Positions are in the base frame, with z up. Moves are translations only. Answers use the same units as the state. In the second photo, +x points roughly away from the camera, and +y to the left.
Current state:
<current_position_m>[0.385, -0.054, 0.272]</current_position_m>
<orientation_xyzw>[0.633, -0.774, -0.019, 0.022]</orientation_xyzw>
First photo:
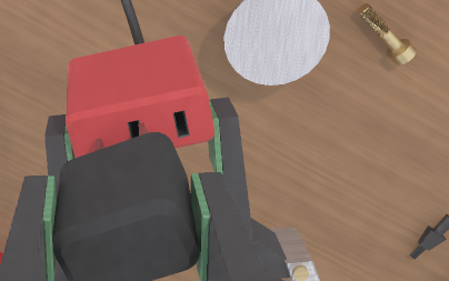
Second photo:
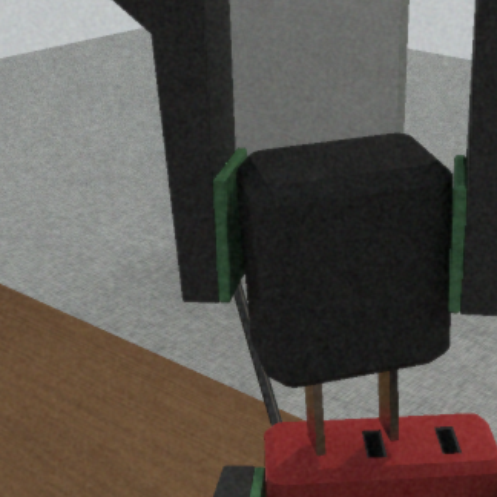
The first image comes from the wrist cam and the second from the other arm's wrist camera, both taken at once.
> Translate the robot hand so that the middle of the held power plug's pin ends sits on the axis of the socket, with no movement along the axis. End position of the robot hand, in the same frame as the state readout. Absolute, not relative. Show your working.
Now at [0.385, -0.054, 0.272]
Move by [0.000, -0.010, 0.000]
x: 0.385 + 0.000 = 0.385
y: -0.054 - 0.010 = -0.064
z: 0.272 + 0.000 = 0.272
Final answer: [0.385, -0.064, 0.272]
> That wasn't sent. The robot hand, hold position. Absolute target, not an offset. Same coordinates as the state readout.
[0.385, -0.054, 0.272]
